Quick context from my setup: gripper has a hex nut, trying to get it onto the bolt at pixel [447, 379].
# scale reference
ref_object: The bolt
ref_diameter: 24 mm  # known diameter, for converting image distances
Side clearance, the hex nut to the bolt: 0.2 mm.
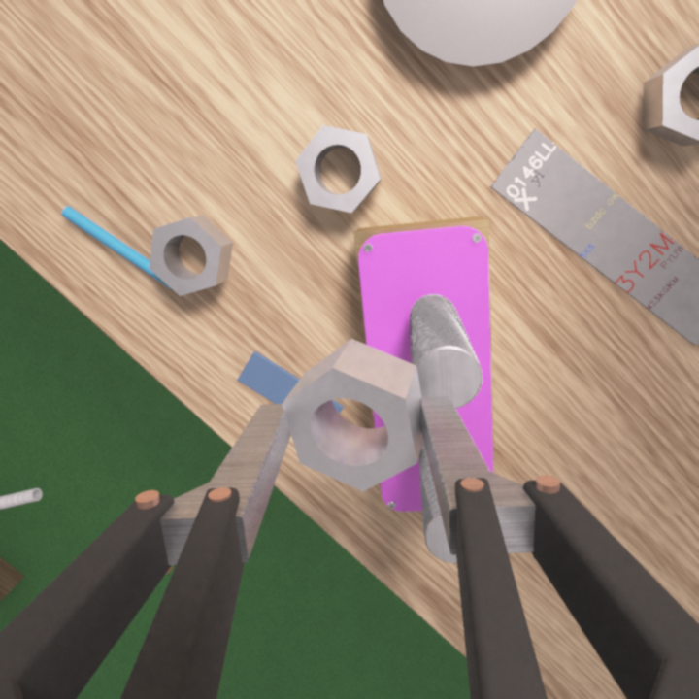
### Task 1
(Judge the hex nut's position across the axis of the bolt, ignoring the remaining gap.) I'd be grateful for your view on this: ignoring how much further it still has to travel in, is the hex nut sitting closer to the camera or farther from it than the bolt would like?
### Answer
farther

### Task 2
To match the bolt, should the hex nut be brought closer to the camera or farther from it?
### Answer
Closer

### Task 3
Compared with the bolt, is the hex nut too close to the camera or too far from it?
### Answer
Too far

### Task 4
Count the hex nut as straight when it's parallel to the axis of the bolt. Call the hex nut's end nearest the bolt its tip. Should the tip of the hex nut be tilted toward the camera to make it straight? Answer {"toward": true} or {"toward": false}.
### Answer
{"toward": false}

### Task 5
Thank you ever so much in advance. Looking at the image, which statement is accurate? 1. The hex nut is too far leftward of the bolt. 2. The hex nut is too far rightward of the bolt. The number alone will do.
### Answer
1

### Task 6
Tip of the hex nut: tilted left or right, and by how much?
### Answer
Right by 10°

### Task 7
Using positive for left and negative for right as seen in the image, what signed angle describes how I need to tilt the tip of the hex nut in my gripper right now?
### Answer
10°
